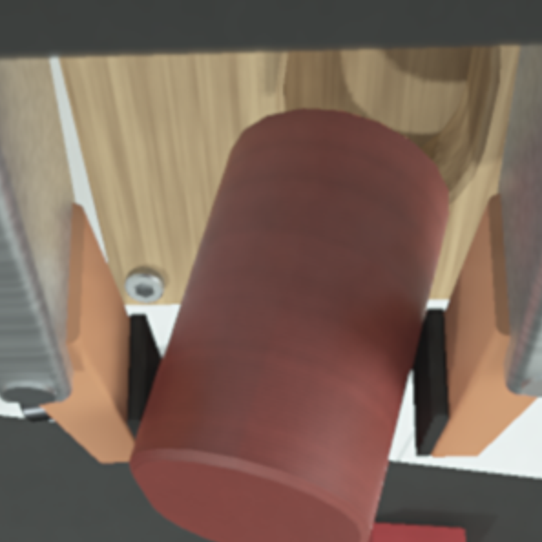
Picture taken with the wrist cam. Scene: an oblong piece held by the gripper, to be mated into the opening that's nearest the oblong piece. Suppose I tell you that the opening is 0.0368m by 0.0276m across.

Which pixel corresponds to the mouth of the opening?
(384, 120)
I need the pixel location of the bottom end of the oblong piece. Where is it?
(338, 211)
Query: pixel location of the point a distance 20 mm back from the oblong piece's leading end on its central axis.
(297, 353)
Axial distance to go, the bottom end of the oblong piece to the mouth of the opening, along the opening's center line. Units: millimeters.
20.0 mm
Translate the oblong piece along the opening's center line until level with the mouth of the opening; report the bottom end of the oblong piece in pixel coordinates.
(332, 112)
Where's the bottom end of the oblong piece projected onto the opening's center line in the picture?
(394, 219)
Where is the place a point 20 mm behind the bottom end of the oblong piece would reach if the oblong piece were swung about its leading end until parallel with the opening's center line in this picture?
(345, 331)
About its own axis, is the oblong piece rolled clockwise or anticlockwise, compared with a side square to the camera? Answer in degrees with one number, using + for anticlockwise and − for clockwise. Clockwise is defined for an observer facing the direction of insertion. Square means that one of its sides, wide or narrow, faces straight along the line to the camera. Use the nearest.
8.9
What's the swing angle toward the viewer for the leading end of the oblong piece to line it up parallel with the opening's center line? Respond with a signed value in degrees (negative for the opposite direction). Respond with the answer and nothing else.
-13.2
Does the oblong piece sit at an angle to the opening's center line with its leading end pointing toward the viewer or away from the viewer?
Toward
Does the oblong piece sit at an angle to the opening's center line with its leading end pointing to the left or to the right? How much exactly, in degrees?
Right, 17.4°
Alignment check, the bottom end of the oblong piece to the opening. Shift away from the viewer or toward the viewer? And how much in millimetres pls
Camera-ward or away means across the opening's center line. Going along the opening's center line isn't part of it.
Away, 2.3 mm
